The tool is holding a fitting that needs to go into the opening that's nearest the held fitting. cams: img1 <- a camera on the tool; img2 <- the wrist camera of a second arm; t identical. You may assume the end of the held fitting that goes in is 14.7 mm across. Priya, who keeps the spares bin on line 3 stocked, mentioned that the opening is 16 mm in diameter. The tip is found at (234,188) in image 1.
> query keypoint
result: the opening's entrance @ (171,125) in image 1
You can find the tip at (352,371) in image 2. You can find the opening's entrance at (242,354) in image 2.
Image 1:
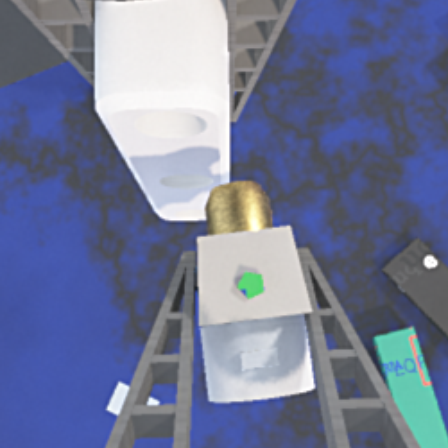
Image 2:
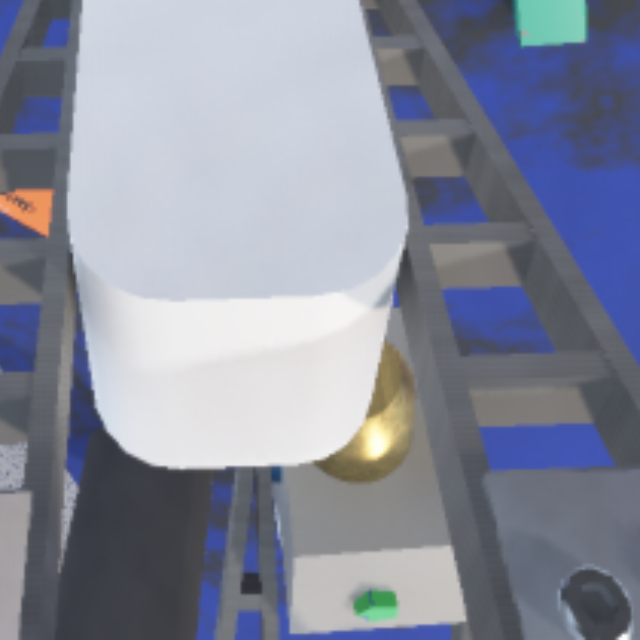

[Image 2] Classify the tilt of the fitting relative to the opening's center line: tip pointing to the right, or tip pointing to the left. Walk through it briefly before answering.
Tip at (352,371)
30 mm back along its center line: (355,479)
If it were straight, that would be at (333,479)
The difference has a component of 21.7 px to the right
At about 7.49 px/mm, that's 21.7 / 7.49 = 2.9 mm
Its rear end leans asin(2.9 / 30) = 6° that way, so its tip points to the left
=> left
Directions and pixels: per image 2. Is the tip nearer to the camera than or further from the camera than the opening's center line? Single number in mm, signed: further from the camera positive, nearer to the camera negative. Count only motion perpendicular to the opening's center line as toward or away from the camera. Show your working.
Image 2: tip at (352,371), opening at (242,354)
Image 1: tip at (234,188), opening at (171,125)
Let g be the gap along the axis, d the offset away from image 2's camera, and s the offset to the right in image 2
s ≈ 12.3 mm
In image 2 it looks 0.9 mm out along the axis: 0.46 g - 0.88 d + 0.1 s = 0.9
In image 1 it looks 13.4 mm out along the axis: 0.94 g + 0.34 d - 0.11 s = 13.4
Solving: g = 13.1 mm, d = 7.2 mm
=> 7.2
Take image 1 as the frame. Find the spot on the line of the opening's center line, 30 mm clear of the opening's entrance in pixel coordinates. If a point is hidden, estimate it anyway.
(173,261)
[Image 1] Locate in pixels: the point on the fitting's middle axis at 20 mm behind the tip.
(246,276)
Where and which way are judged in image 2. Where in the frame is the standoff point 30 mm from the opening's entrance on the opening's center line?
(238,474)
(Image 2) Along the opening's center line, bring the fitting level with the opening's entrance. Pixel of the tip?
(363,312)
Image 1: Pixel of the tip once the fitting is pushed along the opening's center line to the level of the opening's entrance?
(233,131)
